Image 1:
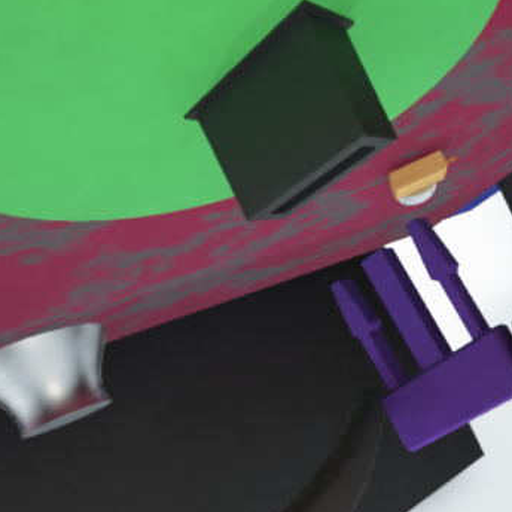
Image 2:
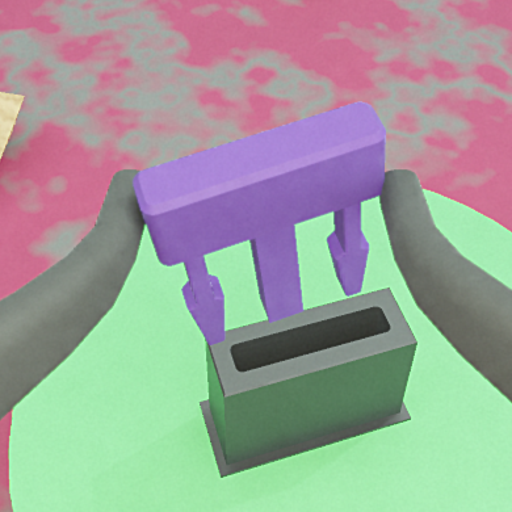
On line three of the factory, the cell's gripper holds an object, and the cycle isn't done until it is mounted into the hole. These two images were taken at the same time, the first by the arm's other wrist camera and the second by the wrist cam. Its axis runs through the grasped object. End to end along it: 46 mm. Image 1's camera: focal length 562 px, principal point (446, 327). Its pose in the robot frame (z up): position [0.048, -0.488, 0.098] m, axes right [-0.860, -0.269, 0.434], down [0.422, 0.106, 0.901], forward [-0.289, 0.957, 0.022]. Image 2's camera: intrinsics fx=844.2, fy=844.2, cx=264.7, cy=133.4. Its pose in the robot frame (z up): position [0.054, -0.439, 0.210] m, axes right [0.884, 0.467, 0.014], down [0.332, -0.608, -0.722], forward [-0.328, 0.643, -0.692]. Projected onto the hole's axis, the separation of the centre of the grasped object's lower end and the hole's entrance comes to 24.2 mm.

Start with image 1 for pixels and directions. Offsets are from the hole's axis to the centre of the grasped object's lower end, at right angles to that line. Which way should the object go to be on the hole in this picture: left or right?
left
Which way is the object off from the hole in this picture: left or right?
right
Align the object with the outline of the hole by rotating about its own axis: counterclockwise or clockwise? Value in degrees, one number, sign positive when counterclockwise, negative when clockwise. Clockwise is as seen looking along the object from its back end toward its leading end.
-1
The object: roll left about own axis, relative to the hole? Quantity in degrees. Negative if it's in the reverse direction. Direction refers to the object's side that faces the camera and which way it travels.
1
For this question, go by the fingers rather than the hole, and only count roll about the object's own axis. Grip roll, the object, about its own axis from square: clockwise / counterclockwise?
counterclockwise
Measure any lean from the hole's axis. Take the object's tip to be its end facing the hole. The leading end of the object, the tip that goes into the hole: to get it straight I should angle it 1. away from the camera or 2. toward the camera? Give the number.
2
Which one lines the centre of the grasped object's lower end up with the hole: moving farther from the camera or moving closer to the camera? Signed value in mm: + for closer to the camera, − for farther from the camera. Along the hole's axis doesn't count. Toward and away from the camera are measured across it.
-10
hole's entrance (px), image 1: (321, 182)
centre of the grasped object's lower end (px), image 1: (376, 253)
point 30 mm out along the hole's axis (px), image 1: (372, 287)
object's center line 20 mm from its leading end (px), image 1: (417, 325)
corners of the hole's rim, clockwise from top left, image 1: (268, 214), (362, 145), (378, 147), (285, 213)
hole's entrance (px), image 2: (311, 338)
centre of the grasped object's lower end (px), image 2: (281, 305)
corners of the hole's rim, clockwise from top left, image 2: (228, 345), (380, 304), (392, 330), (237, 373)
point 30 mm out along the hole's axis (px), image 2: (319, 250)
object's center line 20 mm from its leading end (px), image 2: (273, 247)
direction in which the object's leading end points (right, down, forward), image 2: [0.08, 0.65, 0.76]
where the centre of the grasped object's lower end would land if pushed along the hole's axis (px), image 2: (278, 373)
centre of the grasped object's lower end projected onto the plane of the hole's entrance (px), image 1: (332, 162)
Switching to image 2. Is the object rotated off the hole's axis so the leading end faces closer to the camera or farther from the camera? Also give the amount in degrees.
6 degrees farther
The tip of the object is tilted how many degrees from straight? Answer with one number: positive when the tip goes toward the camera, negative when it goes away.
-6°
